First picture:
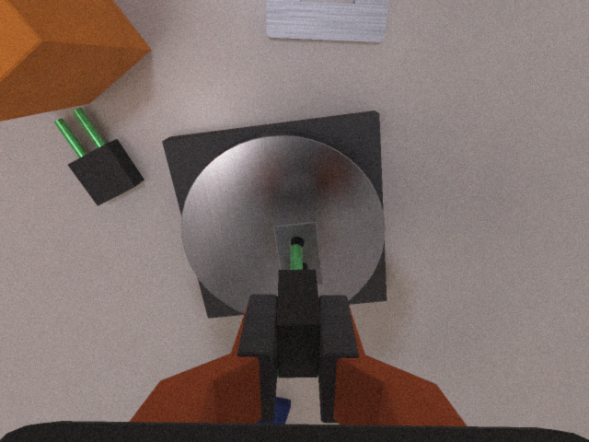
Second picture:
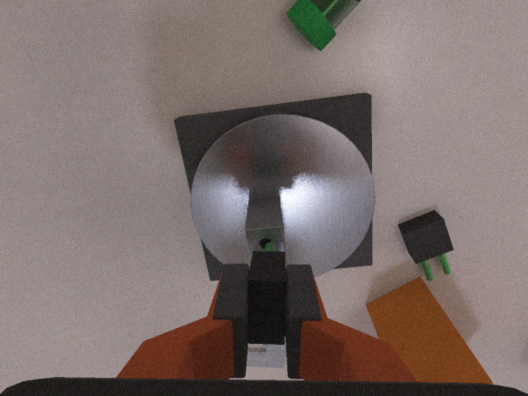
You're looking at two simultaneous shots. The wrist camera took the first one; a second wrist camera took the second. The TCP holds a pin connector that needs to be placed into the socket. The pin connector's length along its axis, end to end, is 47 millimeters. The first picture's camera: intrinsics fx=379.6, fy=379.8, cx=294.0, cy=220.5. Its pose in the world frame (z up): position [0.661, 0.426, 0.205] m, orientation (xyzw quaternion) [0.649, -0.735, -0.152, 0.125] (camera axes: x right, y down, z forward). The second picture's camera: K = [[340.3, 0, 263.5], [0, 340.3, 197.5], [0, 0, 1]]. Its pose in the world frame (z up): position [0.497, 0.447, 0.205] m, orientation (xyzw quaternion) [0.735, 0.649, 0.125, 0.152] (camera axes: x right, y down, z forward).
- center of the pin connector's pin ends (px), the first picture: (295,260)
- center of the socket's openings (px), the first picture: (299,256)
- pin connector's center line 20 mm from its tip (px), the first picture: (296,293)
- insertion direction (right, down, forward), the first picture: [0.01, -0.39, 0.92]
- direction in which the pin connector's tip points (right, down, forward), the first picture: [-0.01, -0.53, 0.85]
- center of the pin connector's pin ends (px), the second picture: (269,258)
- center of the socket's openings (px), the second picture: (267,255)
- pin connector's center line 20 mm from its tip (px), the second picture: (268,278)
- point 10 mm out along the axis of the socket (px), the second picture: (266,266)
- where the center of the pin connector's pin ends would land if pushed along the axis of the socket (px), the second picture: (269,254)
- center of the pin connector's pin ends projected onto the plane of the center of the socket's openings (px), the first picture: (296,256)
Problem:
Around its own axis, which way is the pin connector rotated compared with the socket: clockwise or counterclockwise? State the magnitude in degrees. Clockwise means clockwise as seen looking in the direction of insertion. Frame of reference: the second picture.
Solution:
7° clockwise
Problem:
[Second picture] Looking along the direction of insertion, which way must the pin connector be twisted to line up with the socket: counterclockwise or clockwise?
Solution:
counterclockwise
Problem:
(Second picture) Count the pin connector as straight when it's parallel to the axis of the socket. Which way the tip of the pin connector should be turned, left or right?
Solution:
It should be turned to the left.
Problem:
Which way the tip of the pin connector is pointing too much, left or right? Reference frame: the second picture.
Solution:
It points too much to the right.
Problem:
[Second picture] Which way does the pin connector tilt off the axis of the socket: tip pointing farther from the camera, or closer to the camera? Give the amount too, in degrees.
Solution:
9° farther
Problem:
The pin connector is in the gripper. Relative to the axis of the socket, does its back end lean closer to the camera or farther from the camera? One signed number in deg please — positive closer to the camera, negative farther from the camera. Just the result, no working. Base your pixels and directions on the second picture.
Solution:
+9
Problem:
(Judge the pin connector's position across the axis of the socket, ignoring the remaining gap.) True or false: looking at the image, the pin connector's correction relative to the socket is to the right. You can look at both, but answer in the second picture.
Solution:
False
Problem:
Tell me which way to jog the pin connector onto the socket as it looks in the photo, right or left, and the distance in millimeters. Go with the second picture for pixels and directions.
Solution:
Left, 1 millimeter
